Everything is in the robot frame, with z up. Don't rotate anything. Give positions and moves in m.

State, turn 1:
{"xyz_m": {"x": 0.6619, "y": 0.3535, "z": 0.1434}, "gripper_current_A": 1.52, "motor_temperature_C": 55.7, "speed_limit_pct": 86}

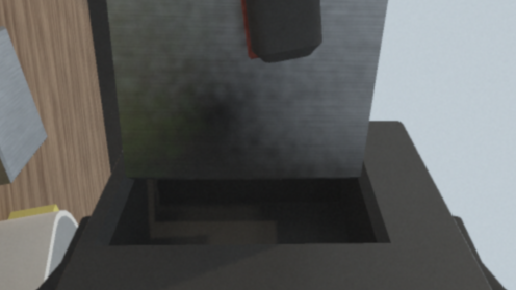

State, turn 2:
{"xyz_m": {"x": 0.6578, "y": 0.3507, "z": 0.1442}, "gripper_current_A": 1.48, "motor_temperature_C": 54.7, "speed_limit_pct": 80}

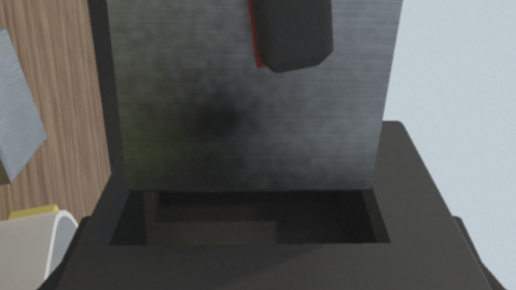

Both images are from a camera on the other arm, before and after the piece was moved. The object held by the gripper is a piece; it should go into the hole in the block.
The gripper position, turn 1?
{"x": 0.6619, "y": 0.3535, "z": 0.1434}
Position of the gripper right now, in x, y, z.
{"x": 0.6578, "y": 0.3507, "z": 0.1442}
